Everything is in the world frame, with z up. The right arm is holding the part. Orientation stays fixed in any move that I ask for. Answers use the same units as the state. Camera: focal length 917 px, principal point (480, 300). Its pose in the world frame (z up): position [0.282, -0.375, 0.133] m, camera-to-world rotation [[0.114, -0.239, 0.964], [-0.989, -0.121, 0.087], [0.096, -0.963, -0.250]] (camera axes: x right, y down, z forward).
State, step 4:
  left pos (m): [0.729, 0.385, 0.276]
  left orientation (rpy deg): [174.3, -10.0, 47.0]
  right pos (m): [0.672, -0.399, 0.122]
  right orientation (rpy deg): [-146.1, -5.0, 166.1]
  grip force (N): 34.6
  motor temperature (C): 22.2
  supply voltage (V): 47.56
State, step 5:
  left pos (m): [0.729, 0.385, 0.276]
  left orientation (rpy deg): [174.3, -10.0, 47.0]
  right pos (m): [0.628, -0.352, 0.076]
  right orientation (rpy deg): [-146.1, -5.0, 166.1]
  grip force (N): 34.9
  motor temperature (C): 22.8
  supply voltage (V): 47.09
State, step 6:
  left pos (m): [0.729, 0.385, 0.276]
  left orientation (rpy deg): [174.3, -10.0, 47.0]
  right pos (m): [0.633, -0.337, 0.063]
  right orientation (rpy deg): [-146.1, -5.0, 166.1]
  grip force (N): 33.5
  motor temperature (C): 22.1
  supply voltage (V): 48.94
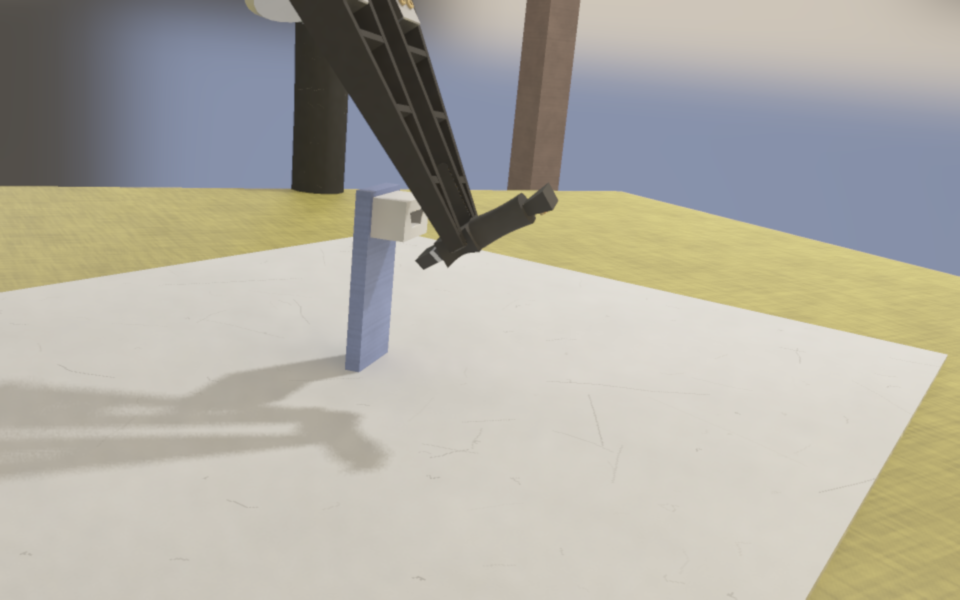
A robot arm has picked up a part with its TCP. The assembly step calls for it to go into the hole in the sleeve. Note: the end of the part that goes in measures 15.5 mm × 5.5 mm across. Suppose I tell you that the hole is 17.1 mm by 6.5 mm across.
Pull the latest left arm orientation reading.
[174.3, -10.0, 47.0]
